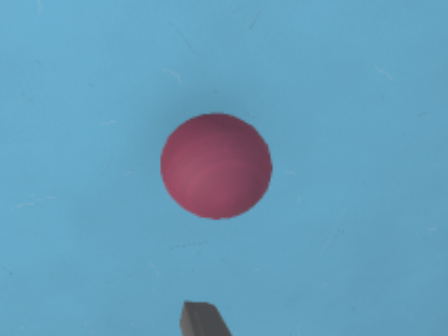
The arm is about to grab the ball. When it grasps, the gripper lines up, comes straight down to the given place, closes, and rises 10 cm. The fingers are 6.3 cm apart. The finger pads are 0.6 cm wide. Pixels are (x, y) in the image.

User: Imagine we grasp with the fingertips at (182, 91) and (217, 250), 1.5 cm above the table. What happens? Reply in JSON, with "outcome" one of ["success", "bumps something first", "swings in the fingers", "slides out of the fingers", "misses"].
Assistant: {"outcome": "success"}
